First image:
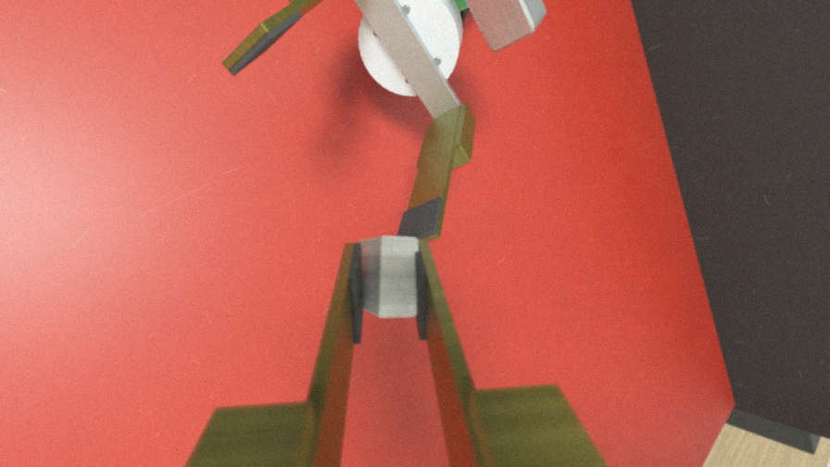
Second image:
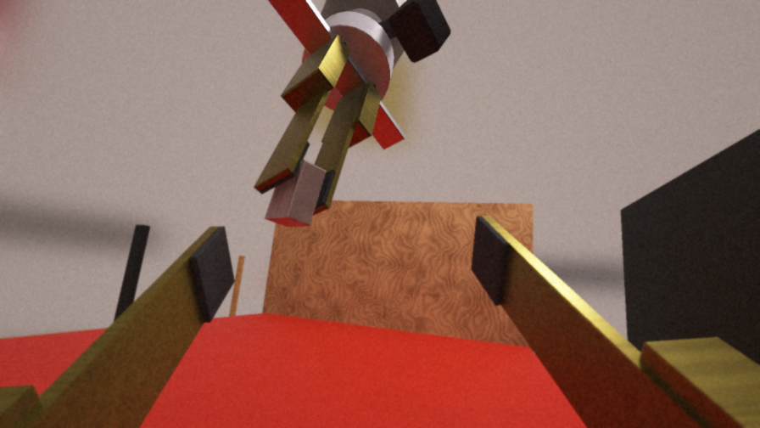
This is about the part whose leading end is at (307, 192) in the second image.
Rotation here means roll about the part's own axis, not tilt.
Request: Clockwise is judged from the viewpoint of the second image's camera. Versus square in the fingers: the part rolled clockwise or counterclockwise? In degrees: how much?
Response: 18° counterclockwise
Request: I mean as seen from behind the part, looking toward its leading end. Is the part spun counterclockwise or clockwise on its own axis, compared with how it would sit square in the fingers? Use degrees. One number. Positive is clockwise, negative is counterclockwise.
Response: +18
